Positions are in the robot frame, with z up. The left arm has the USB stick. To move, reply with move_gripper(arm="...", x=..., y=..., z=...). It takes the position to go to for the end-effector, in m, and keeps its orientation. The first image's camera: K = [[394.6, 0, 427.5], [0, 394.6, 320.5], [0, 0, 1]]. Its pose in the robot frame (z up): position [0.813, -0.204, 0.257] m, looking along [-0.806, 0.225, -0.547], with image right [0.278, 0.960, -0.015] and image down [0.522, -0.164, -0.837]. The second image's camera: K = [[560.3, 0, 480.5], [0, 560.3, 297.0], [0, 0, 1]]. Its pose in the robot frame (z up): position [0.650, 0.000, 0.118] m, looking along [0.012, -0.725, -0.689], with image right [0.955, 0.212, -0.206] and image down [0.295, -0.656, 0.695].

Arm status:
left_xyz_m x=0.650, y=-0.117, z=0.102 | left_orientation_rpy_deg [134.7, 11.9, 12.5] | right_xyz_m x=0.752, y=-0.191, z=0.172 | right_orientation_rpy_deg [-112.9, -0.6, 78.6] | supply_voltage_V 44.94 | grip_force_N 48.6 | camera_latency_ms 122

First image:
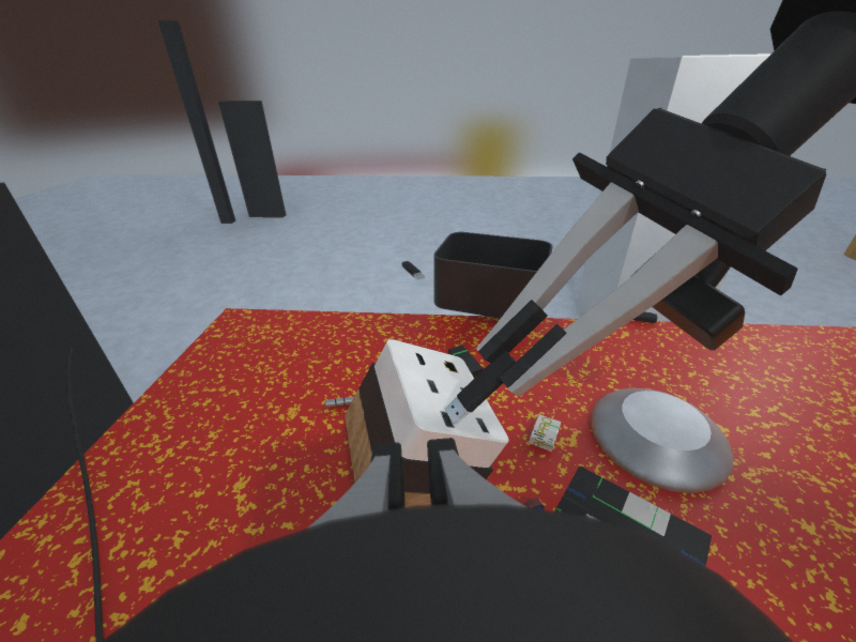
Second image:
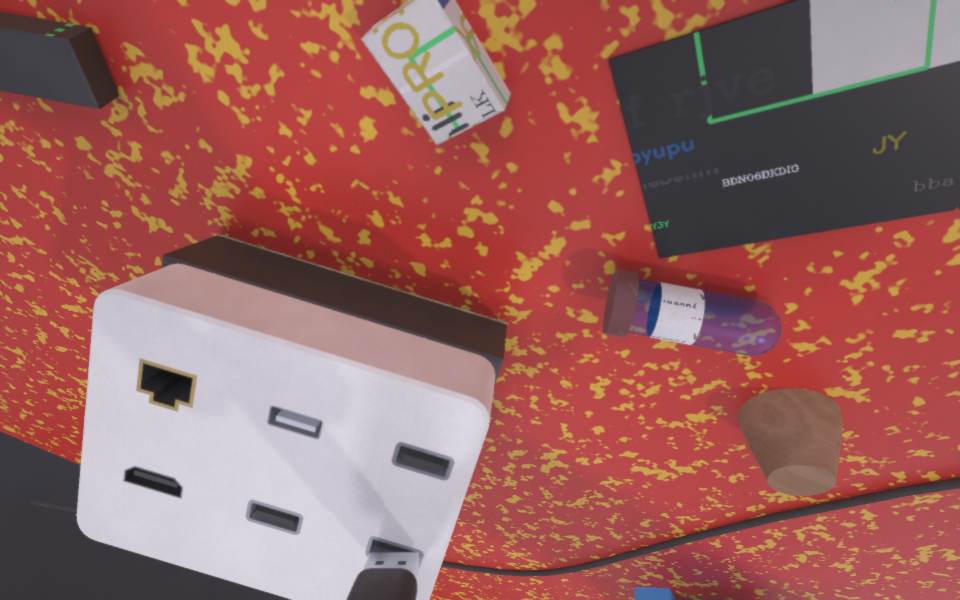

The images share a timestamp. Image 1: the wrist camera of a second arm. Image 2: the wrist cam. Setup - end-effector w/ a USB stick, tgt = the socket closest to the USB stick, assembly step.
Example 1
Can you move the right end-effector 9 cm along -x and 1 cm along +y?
move_gripper(arm="right", x=0.662, y=-0.181, z=0.172)
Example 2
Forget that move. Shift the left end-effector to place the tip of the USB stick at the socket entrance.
move_gripper(arm="left", x=0.649, y=-0.119, z=0.100)
